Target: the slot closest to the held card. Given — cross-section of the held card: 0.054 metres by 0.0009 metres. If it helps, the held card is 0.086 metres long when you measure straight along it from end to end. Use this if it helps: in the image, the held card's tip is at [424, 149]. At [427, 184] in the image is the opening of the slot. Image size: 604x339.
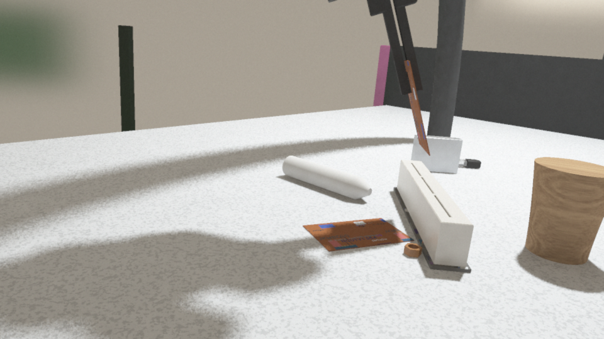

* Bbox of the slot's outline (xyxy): [421, 177, 434, 193]
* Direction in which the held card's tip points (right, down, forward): [0.27, 0.94, 0.22]
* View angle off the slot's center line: 74°
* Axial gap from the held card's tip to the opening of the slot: 35 mm
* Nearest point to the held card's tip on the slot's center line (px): [433, 149]
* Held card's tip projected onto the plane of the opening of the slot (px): [419, 184]
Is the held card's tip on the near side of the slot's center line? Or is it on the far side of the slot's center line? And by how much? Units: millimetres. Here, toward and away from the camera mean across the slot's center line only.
Hard to tell from this view: probably between 11 mm to the near side and 4 mm to the far side. A closer look or another angle would help.
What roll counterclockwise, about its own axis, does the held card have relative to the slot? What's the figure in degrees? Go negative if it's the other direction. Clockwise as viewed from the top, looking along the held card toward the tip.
-1
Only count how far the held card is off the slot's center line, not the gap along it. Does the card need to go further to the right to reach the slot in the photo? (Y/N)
Y
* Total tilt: 20°
